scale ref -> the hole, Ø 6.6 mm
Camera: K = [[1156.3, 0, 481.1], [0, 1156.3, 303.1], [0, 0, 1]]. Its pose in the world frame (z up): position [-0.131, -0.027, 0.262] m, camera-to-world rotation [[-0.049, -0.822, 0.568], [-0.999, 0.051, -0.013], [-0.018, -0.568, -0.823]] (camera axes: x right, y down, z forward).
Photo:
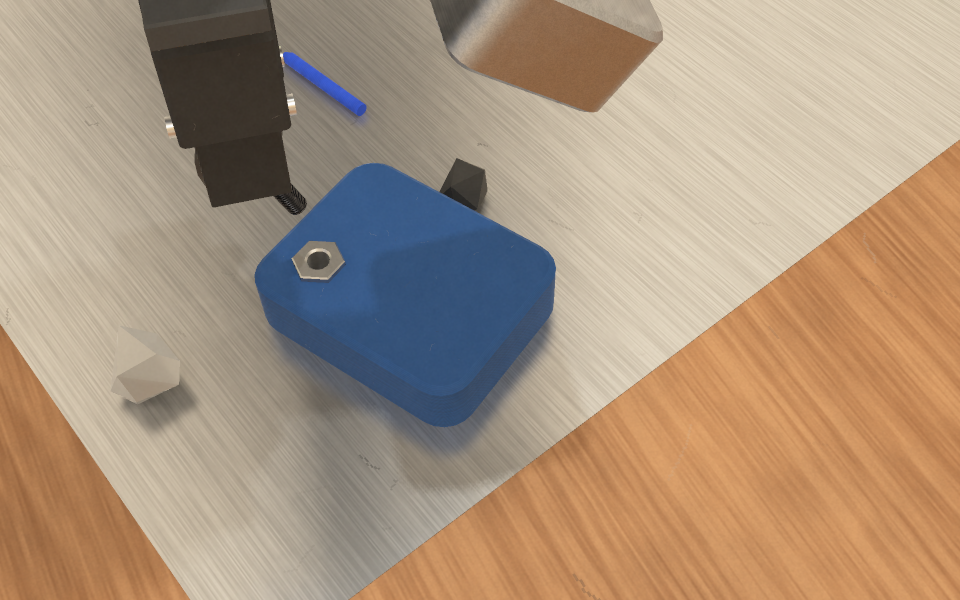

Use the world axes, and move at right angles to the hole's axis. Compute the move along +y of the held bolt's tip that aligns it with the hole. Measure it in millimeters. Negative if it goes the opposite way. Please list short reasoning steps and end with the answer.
Move right ≈ 2.3 mm, along [0.21, -0.98, 0.00]
Move farther from the camera ≈ -2.3 mm, along [0.98, 0.21, 0.00]
y: 2.3 × -0.98 + -2.3 × 0.21 = -2.7 mm
Final answer: -2.7

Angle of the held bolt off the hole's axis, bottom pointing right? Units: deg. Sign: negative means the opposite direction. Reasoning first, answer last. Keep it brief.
Bottom at (297, 205)
10 mm back along its center line: (281, 188)
If it were straight, that would be at (291, 181)
The difference has a component of 12.0 px left
At about 3.79 px/mm, that's 12.0 / 3.79 = 3.2 mm
Its upper end leans asin(3.2 / 10) = 19° that way, so its bottom points right
Final answer: 19

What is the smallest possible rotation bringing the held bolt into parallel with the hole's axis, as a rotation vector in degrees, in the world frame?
[17, 10, 0]

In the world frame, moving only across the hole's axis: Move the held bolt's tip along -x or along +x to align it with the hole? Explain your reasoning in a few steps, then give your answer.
Move right ≈ 2.3 mm, along [0.21, -0.98, 0.00]
Move farther from the camera ≈ -2.3 mm, along [0.98, 0.21, 0.00]
x: 2.3 × 0.21 + -2.3 × 0.98 = -1.8 mm
Final answer: -x

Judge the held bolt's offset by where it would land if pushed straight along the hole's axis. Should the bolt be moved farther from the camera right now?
No

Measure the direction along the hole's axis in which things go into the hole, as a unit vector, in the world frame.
[0.00, 0.00, -1.00]
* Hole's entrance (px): (318, 259)
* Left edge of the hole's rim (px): (306, 261)
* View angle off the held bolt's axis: 39°
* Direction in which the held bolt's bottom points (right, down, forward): [0.30, 0.39, 0.87]
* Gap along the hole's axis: 22.1 mm
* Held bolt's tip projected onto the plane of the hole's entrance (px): (308, 254)
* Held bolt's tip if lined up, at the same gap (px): (307, 210)
